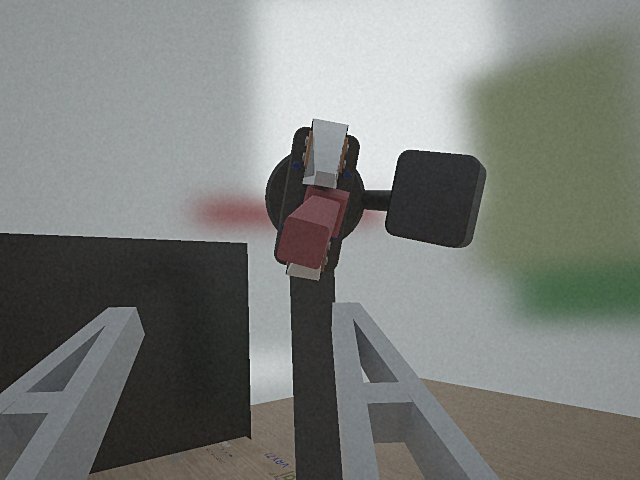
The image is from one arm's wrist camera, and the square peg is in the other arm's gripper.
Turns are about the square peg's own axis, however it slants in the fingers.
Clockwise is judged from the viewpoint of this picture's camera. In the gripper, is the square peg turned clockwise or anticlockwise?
Clockwise
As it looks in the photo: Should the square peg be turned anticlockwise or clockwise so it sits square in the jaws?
Anticlockwise
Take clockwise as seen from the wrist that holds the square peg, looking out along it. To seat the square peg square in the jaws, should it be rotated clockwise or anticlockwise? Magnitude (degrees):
Clockwise, 4.8°
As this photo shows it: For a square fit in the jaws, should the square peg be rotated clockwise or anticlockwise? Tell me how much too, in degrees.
Anticlockwise, 4.8°
